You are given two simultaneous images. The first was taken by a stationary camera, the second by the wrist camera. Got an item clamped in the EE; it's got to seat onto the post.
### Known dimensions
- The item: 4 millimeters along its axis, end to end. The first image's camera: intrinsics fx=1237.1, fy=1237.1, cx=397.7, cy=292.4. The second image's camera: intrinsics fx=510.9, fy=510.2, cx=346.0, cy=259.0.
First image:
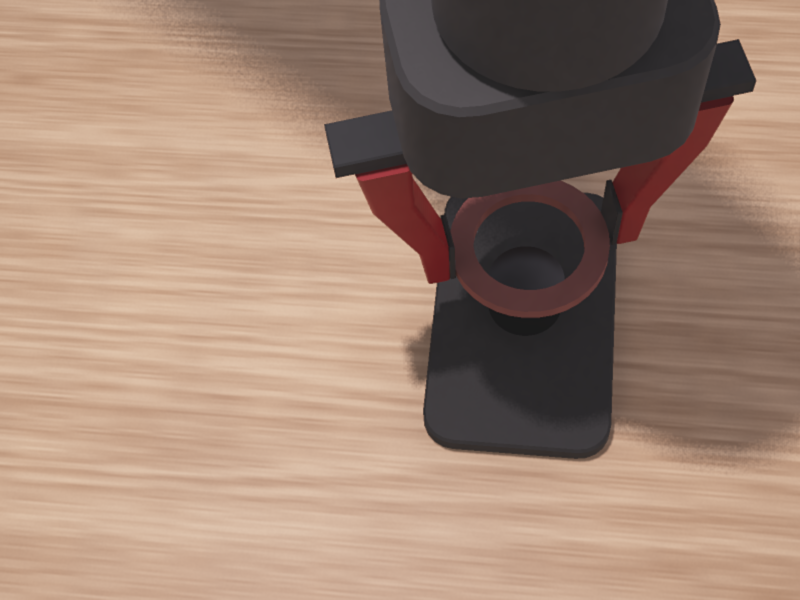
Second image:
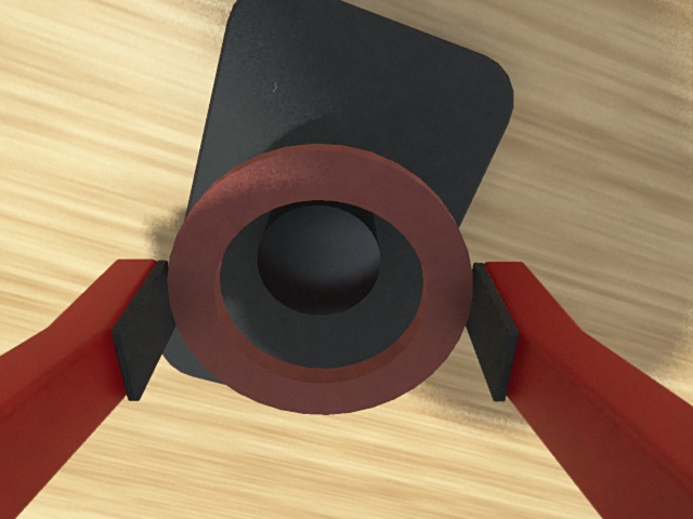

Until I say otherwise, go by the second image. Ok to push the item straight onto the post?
Yes. It's lined up and straight, so guide it straight on.
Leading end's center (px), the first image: [528, 247]
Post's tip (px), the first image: [526, 279]
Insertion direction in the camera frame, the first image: [0.06, 0.48, 0.88]
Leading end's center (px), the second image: [321, 287]
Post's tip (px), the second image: [318, 263]
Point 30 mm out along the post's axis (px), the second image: [311, 353]
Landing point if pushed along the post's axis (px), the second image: [324, 250]
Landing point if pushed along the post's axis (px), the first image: [527, 270]
